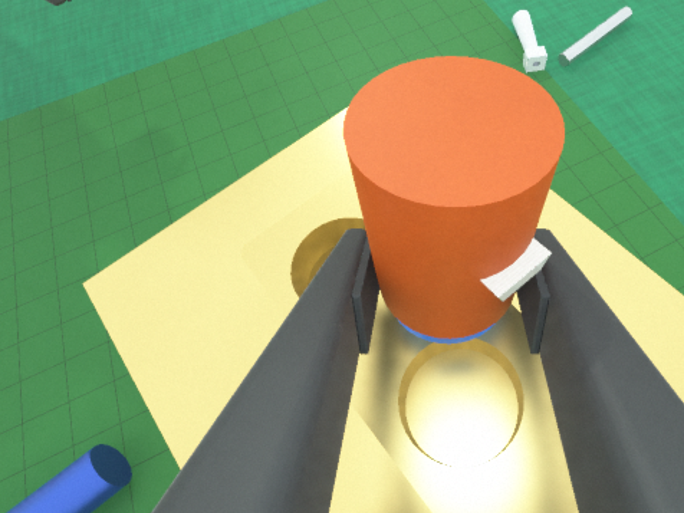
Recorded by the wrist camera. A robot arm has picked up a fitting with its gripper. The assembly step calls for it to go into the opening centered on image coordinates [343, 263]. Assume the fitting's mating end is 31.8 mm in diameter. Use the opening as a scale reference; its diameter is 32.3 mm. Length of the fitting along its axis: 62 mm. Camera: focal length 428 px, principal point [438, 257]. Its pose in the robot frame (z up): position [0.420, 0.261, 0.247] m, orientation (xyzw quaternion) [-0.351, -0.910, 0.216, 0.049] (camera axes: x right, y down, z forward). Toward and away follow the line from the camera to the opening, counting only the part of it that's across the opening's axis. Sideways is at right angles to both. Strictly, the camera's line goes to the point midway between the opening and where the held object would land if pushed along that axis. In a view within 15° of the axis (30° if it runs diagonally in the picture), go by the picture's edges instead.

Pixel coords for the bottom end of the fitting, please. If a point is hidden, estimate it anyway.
[446, 300]
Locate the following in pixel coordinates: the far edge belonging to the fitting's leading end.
[430, 266]
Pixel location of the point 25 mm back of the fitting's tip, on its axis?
[448, 250]
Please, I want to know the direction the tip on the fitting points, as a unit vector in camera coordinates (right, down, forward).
[0.00, 0.54, 0.84]
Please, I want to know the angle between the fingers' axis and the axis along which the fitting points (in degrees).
67.2
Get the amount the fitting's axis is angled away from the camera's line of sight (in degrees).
26.8
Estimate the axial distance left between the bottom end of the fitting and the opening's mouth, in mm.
1.8
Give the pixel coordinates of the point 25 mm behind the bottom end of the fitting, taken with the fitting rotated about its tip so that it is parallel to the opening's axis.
[441, 262]
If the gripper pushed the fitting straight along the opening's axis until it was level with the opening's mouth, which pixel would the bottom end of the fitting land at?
[447, 302]
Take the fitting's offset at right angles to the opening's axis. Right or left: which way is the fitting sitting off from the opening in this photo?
right
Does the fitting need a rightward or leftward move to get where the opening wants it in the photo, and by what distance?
Leftward, 23.4 mm
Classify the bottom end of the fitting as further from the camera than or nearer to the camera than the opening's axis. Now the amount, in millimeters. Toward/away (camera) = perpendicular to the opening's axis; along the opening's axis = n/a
24.1 mm nearer
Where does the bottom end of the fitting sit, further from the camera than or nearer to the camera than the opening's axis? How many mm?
24.1 mm nearer
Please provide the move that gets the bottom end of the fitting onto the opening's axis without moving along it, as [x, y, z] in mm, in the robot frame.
[14.8, -30.1, 0.0]
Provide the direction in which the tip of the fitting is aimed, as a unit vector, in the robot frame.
[0.13, 0.05, -0.99]
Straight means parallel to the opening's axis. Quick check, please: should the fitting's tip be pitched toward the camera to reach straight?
No
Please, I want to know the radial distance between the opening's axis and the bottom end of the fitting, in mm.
33.5
